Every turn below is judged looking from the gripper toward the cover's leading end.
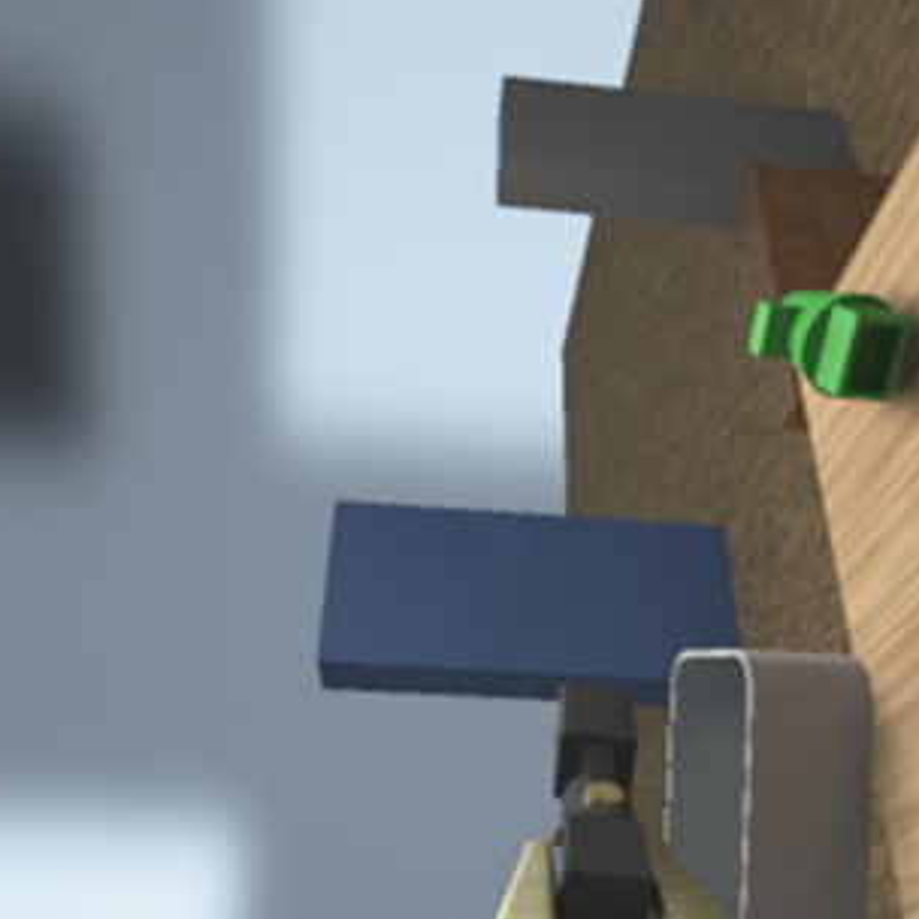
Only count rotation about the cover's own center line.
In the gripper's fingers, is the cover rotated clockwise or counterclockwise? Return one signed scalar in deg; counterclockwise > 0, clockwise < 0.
-6
